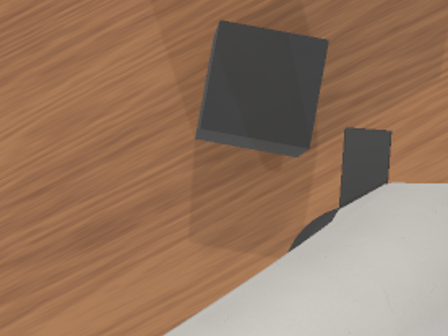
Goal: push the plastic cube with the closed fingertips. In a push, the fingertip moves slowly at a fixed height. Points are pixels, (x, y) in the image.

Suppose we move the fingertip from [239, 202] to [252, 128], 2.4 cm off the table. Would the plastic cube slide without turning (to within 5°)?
Yes
